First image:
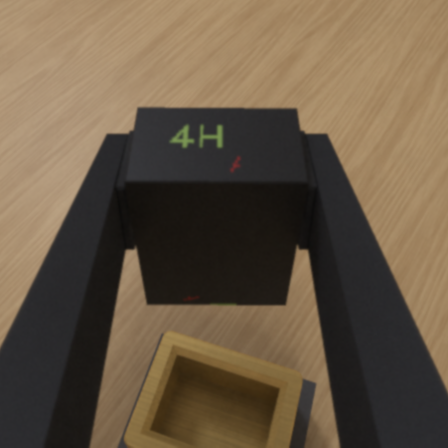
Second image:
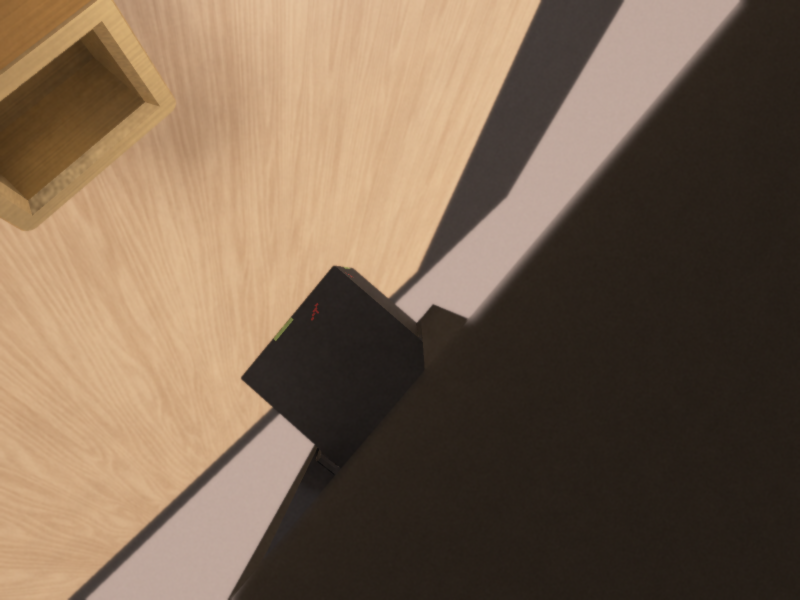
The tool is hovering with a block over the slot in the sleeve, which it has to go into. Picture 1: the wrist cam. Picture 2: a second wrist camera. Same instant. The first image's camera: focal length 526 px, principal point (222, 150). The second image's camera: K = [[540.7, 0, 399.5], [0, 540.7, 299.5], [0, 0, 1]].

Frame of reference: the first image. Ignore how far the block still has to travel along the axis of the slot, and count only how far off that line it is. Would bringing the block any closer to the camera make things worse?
No
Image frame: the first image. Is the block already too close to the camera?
No
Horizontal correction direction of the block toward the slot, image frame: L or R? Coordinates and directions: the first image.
L
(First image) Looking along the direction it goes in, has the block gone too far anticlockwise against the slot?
Yes
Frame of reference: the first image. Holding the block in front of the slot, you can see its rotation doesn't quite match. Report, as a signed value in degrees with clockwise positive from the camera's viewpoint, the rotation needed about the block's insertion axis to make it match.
+18 degrees
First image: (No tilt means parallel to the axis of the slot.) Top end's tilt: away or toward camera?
away
